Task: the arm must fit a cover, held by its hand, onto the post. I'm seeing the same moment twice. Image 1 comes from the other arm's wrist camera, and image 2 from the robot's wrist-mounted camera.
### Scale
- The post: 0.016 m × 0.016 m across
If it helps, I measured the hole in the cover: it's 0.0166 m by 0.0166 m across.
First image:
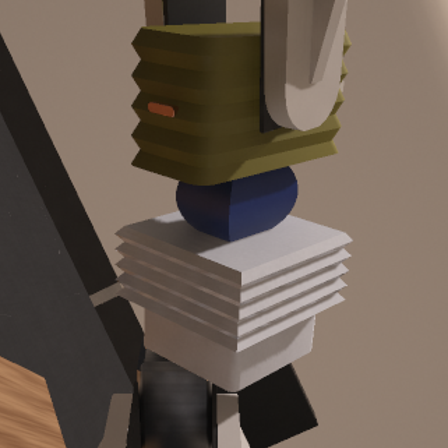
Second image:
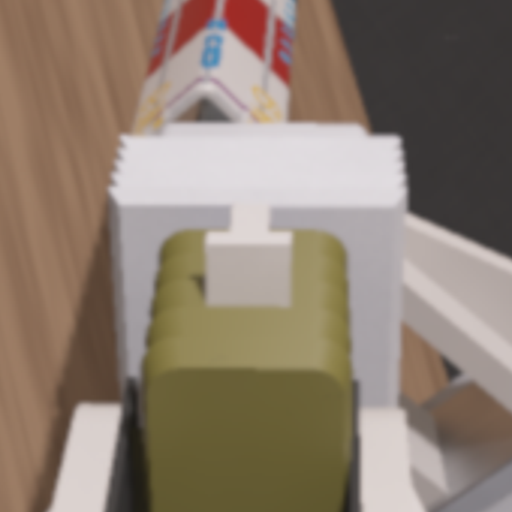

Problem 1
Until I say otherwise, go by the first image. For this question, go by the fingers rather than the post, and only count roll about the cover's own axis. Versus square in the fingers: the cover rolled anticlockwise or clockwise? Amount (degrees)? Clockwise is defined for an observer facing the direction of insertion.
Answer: 0.0 deg

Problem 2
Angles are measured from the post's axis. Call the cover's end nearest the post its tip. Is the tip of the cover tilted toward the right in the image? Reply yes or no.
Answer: no

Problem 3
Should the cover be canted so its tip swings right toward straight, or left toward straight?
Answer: Right

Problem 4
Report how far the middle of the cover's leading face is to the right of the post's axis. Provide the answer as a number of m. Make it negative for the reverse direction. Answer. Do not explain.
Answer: 0.011

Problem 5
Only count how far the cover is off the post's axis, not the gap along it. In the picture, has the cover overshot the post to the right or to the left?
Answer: It has overshot to the right.

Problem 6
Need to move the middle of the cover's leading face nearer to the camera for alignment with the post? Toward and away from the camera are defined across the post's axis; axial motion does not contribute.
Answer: No

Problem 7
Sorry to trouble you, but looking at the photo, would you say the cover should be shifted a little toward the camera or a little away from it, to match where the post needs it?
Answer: away
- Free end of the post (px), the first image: (175, 346)
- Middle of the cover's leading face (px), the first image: (227, 348)
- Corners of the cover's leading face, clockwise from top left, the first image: (140, 345), (224, 310), (314, 350), (232, 395)
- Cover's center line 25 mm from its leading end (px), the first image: (235, 240)
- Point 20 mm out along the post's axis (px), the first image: (173, 263)
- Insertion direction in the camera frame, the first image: [0.00, 0.89, 0.45]
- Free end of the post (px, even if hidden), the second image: (190, 249)
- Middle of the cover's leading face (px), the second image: (263, 215)
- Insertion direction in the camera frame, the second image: [0.03, -0.52, 0.85]
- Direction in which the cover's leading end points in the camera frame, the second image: [0.01, -0.48, 0.88]
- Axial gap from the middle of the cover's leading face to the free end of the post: 0.001 m
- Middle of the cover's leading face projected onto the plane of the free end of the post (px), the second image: (264, 211)
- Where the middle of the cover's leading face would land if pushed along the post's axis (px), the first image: (227, 352)
